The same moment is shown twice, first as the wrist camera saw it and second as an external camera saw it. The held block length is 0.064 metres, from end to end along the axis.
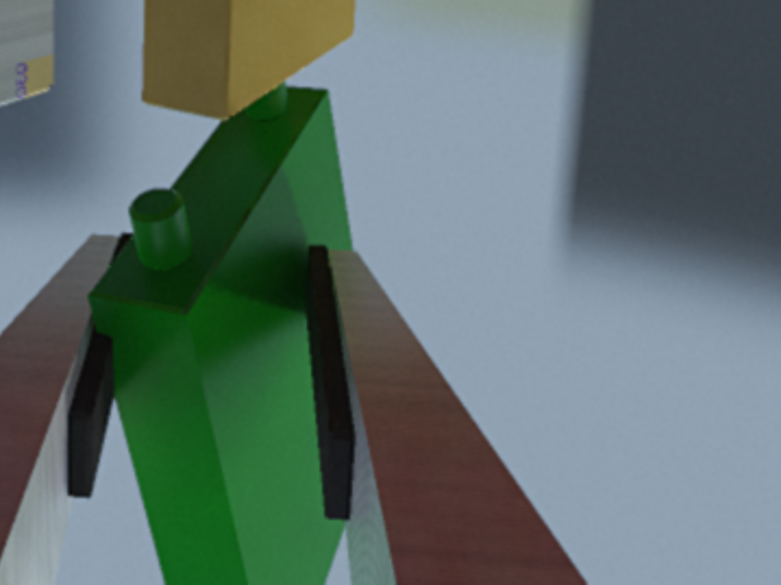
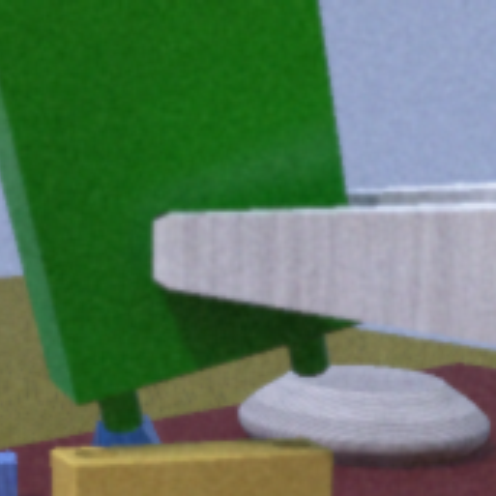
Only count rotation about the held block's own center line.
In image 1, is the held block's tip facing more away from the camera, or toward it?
toward
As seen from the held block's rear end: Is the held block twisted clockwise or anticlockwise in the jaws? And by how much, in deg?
21.7° anticlockwise
